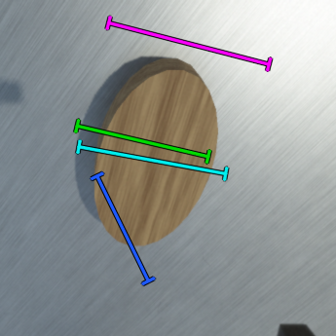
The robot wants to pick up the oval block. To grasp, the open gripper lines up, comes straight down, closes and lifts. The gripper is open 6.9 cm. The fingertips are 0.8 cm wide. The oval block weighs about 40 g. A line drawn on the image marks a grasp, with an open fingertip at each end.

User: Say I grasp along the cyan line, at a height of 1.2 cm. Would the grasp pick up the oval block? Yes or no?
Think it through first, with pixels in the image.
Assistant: Open fingertips: (78, 146) and (225, 173)
Way in: clear.
The fingers overlap it by 0.7 cm from their tips.
Width at the pads: 5.0 cm
Once gripped, the pads press on it head-on.
Weight: about 40 g
Center of mass: (152, 157), 0.1 cm horizontally from the middle of where it's gripped
The pads can hold that.
Answer: Yes
